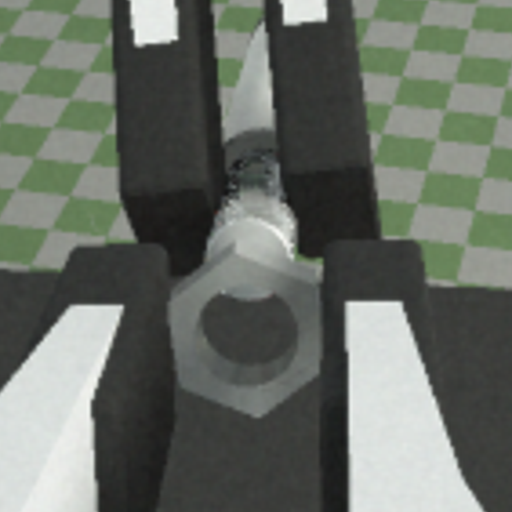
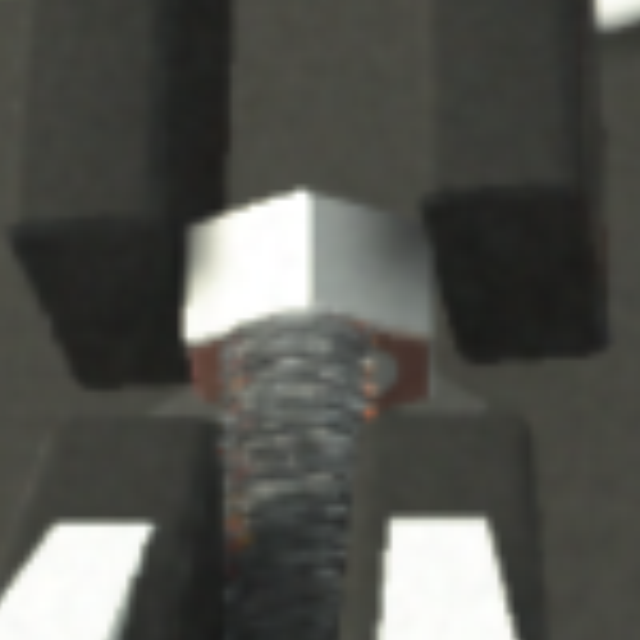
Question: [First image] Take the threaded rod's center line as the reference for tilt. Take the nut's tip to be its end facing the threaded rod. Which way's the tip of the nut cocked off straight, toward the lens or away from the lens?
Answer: Away
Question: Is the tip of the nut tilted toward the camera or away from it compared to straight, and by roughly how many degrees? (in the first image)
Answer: Away from the camera, 3°
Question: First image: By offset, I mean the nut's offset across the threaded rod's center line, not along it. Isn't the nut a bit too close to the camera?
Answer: No
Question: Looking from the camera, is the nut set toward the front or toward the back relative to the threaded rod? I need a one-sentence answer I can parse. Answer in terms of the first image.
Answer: It is set toward the back.
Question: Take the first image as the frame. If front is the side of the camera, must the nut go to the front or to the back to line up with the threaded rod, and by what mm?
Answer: To the front, 4.9 mm.
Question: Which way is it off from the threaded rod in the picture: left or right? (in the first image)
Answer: Right
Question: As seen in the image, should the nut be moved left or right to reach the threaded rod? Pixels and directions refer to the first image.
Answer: Left
